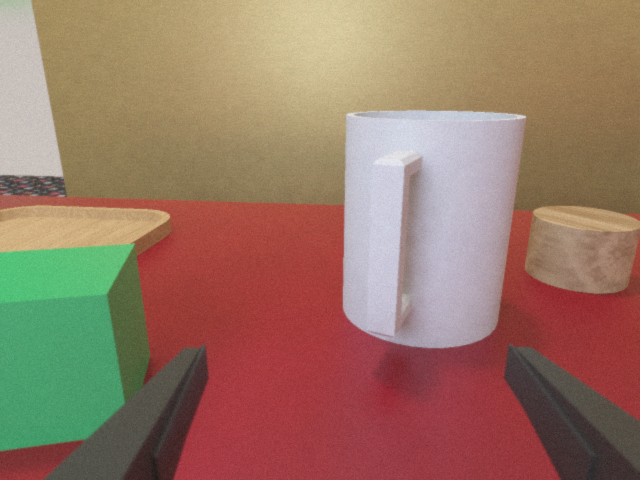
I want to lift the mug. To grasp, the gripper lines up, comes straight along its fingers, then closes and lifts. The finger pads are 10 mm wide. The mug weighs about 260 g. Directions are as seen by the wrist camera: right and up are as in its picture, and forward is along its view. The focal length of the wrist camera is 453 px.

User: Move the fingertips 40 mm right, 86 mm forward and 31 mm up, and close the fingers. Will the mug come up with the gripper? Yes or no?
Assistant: Yes

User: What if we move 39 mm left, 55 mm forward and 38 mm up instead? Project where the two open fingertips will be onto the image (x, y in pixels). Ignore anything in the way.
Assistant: (143, 224) and (347, 223)

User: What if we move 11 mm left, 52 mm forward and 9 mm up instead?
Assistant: (212, 300) and (420, 300)
